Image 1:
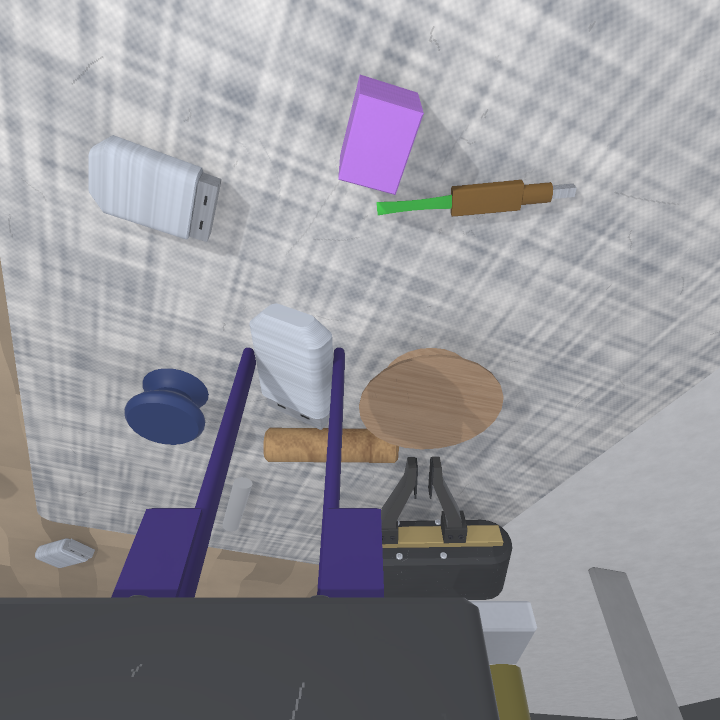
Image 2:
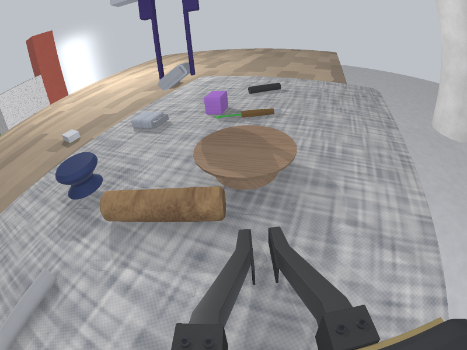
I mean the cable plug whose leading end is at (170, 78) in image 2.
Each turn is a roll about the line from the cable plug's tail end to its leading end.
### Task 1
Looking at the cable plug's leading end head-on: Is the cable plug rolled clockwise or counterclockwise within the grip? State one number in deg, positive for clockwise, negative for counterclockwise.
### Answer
-31
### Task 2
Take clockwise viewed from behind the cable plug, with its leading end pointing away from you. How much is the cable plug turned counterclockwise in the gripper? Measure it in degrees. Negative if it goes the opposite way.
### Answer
-31
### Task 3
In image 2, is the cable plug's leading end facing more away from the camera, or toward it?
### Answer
Toward
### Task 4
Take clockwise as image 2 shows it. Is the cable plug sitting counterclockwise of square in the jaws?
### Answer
Yes
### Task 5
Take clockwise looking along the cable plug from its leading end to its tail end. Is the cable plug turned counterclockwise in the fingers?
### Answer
Yes
